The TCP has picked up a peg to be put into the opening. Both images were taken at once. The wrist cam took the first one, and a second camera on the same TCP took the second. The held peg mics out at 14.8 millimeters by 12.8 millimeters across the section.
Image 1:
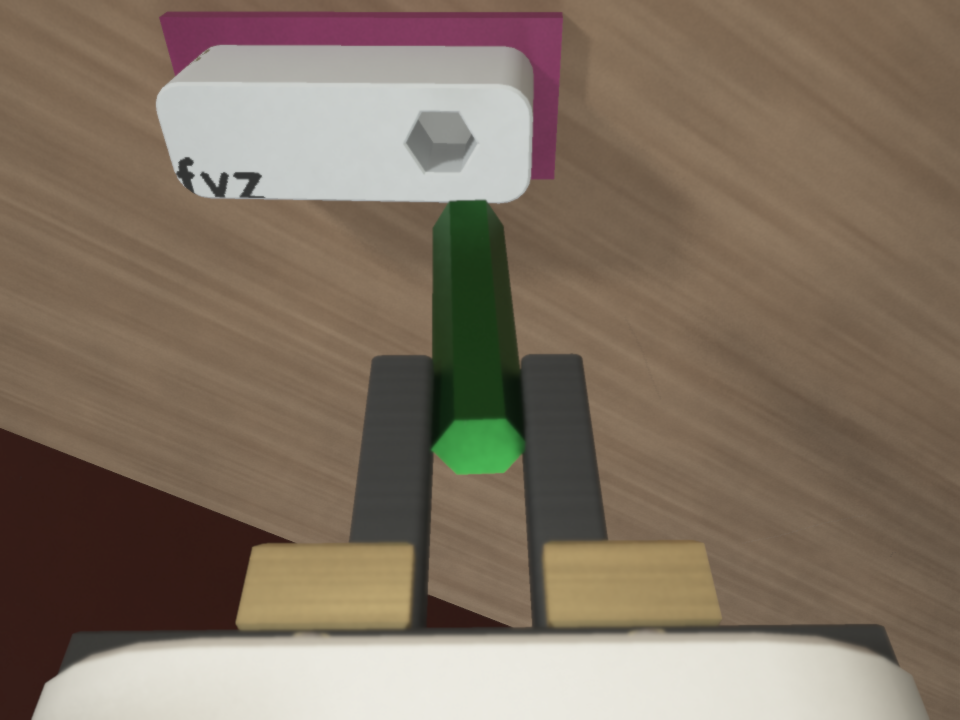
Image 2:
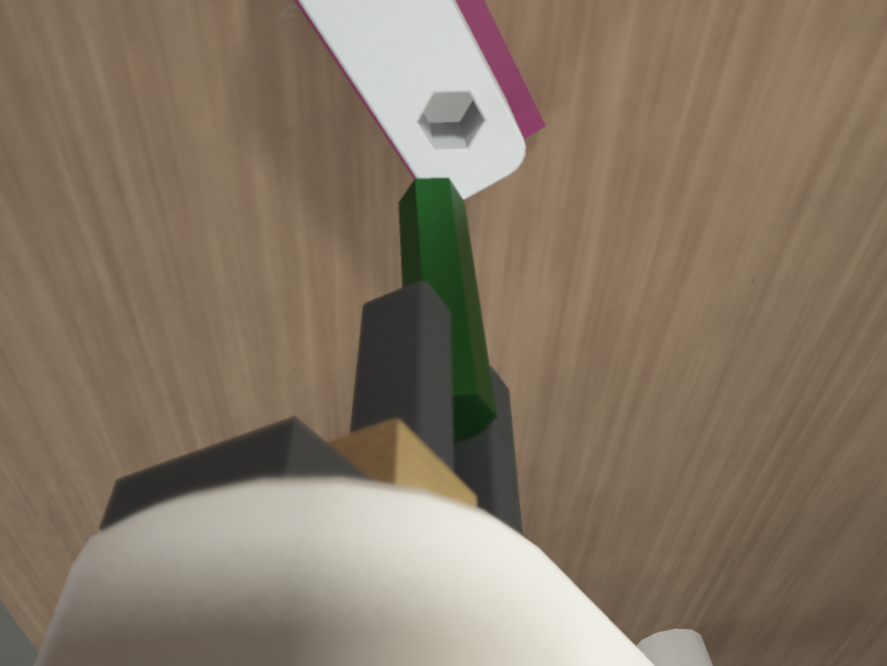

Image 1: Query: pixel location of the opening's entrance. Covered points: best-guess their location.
(441, 144)
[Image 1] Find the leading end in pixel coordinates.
(468, 226)
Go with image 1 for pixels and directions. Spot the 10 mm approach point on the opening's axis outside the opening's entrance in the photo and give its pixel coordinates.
(436, 163)
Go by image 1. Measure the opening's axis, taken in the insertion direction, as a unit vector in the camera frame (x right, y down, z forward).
[0.06, -0.63, 0.77]
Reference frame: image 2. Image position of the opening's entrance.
(451, 122)
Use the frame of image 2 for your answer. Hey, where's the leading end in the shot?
(431, 202)
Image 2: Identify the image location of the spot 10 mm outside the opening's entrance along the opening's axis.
(456, 140)
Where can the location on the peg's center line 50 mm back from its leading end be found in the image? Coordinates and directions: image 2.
(448, 376)
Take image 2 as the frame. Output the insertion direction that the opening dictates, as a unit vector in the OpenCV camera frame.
[-0.09, -0.64, 0.76]
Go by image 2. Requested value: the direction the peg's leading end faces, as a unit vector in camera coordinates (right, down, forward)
[-0.07, -0.74, 0.67]
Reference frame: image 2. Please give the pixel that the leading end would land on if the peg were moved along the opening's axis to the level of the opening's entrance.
(426, 168)
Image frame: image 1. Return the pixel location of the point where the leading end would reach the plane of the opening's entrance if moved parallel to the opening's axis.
(473, 190)
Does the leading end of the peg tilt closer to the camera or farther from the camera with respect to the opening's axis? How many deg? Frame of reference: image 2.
closer, 7.2 deg
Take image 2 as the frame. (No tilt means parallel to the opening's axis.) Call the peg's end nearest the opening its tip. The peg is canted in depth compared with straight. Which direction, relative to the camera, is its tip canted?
Toward the camera
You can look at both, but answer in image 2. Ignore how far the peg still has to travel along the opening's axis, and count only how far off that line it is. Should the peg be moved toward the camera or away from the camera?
toward the camera
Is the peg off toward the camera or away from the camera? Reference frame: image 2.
away from the camera
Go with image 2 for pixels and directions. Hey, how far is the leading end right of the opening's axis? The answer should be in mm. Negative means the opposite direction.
-8.1
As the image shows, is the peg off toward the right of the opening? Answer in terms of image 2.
No
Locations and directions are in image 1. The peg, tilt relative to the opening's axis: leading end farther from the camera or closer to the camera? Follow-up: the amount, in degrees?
closer, 3.4 deg
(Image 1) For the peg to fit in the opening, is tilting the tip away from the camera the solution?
Yes
